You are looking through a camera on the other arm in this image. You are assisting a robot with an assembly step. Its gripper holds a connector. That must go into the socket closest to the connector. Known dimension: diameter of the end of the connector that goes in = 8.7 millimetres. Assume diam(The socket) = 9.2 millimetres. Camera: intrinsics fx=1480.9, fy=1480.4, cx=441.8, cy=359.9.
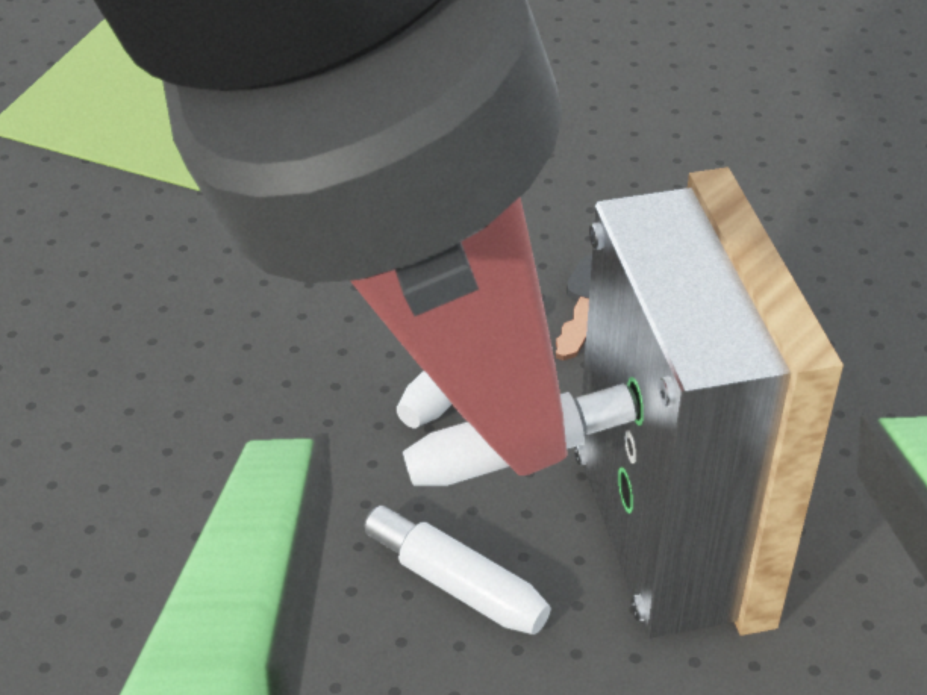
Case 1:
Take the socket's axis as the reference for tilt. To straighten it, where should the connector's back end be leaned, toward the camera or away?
It should be leaned toward the camera.
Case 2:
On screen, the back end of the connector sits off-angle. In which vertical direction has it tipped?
Down
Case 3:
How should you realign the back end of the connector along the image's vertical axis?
Tilt it up
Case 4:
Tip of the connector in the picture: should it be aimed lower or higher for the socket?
lower
